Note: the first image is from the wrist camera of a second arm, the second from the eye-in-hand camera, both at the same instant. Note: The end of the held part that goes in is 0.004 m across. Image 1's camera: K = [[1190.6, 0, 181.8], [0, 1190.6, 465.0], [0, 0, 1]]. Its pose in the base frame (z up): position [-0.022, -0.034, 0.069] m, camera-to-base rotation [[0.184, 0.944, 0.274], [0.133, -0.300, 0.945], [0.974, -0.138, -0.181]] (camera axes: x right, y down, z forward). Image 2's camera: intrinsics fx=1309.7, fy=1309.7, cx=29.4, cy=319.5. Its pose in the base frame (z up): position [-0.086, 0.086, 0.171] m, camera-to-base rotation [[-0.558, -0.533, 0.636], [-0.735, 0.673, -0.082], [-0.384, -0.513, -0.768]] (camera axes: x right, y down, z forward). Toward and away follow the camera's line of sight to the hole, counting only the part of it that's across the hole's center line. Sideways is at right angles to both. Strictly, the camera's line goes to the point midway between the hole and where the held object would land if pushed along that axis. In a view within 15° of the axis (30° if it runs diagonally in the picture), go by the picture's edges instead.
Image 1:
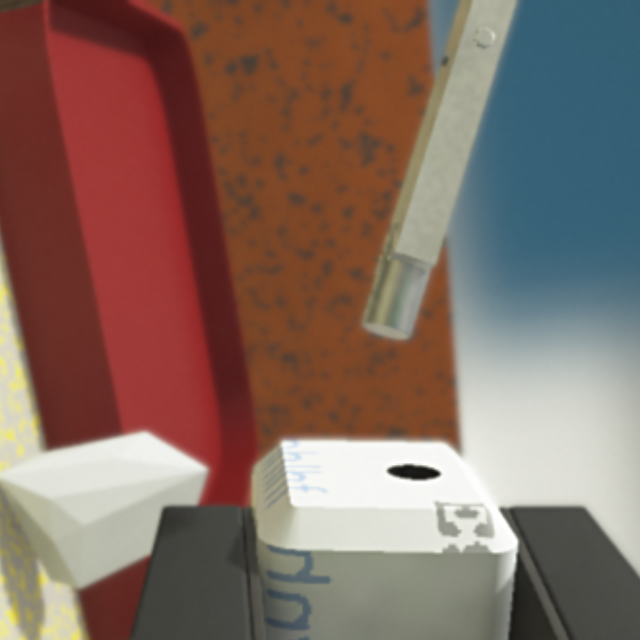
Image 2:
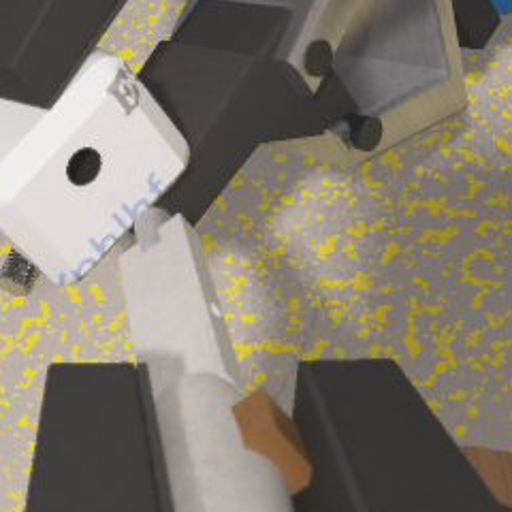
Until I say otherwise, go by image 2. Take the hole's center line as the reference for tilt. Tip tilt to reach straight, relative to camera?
22° toward the camera.
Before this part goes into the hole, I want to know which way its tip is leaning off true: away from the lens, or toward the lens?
Away from the lens
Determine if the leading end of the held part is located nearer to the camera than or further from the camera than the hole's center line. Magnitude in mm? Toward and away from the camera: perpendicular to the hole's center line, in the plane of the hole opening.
2.8 mm further
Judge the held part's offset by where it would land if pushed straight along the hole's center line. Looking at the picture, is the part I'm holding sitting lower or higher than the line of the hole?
lower
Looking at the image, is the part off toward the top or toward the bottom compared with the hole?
It's off toward the bottom of the image.
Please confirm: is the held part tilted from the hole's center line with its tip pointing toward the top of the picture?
yes
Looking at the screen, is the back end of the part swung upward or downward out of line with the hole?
downward
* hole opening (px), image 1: [413, 472]
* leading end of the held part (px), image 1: [385, 331]
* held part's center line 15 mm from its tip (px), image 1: [440, 151]
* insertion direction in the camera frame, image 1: [-0.01, 0.95, 0.30]
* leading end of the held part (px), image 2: [153, 224]
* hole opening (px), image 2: [84, 166]
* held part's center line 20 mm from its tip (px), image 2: [175, 319]
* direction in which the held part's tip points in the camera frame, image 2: [-0.02, -0.49, 0.87]
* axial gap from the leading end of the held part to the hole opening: 11.4 mm
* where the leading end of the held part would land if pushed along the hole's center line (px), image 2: [95, 185]
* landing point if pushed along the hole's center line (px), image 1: [376, 470]
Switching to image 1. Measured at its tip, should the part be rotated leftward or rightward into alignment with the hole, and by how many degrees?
Rightward, 13°
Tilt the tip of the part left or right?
Right
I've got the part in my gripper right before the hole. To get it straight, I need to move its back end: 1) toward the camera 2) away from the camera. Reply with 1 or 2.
1
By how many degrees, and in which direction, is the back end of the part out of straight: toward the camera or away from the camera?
24°, away from the camera
